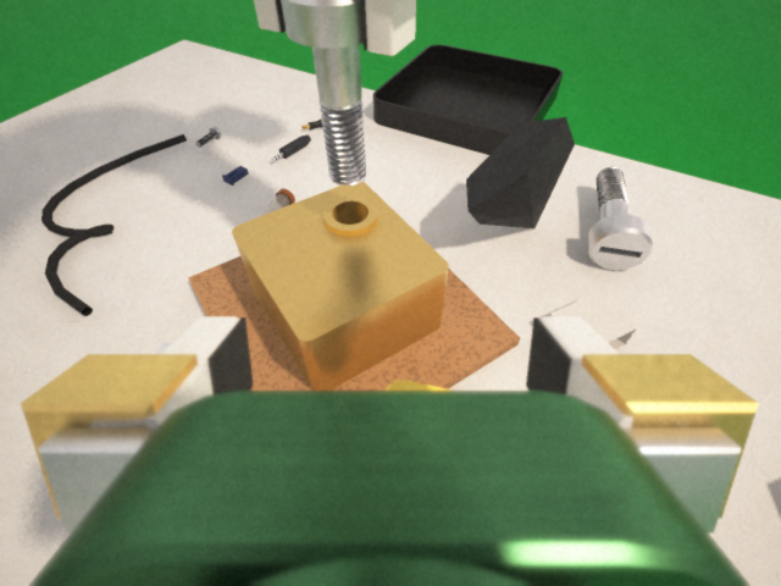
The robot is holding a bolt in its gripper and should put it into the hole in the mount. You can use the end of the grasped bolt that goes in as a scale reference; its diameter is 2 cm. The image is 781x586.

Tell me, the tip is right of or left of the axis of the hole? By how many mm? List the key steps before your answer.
Tip at (347, 175), hole at (350, 212)
Gap along the axis ≈ 26.2 mm
Pushed straight in, it lands at (351, 214)
Its miss has a component of 0.9 px right
Scale that way ≈ 1.76 px/mm
Offset = 0.9 / 1.76 = 0.5 mm
Answer: 0.5 mm right
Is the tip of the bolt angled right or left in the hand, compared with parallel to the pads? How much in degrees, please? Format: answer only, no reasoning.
0 deg
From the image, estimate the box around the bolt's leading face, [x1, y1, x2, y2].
[330, 165, 365, 186]
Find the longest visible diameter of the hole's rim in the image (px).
36
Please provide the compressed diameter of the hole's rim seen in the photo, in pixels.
23
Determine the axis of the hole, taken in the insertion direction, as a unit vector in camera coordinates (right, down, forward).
[0.01, 0.65, 0.76]
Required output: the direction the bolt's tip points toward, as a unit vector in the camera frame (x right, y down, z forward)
[0.01, 0.65, 0.76]
